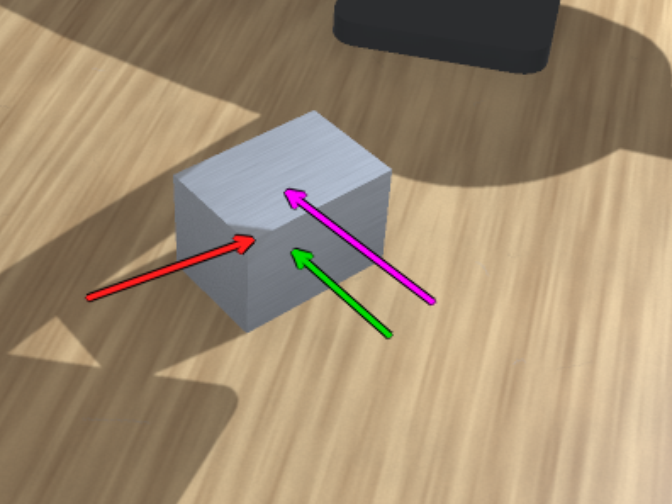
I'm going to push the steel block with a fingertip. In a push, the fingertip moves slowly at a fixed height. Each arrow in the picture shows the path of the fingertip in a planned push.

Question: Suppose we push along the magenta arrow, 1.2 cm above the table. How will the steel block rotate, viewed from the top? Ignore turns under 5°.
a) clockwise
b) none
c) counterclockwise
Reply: c
